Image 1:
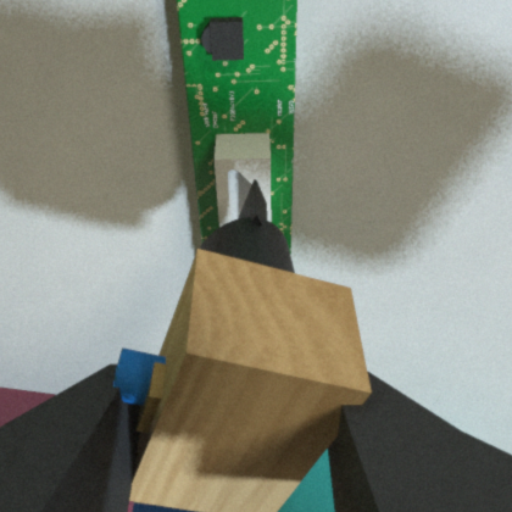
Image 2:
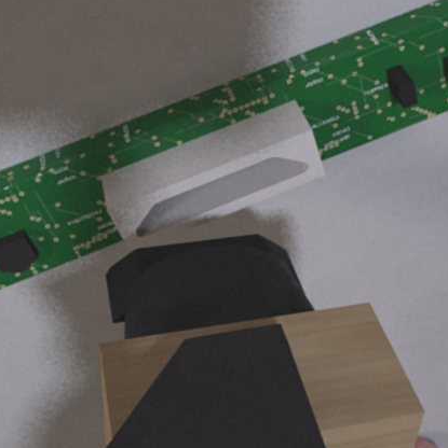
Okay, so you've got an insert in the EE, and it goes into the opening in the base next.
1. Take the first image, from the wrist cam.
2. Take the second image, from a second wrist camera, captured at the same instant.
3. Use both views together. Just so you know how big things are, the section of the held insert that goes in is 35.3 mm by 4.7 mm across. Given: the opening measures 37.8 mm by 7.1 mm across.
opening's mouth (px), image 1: [245, 233]
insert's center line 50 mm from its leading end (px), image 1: [234, 441]
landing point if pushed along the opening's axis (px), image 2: [186, 210]
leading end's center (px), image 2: [197, 249]
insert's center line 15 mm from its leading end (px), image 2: [214, 306]
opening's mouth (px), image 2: [219, 192]
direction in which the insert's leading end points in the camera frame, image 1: [0.01, -0.64, 0.77]
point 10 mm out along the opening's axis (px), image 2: [231, 224]
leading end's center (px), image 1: [239, 240]
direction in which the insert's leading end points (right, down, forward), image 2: [-0.27, -0.56, 0.78]
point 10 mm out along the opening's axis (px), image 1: [245, 260]
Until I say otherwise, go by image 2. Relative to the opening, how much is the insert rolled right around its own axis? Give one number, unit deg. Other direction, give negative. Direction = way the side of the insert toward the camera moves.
20
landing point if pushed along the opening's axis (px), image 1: [239, 209]
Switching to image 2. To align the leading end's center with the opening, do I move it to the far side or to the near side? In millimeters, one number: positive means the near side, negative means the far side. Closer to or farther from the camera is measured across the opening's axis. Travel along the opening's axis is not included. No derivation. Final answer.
1.7
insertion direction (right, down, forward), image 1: [0.01, -0.64, 0.76]
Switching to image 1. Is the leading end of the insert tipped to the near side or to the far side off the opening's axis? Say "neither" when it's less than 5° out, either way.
neither
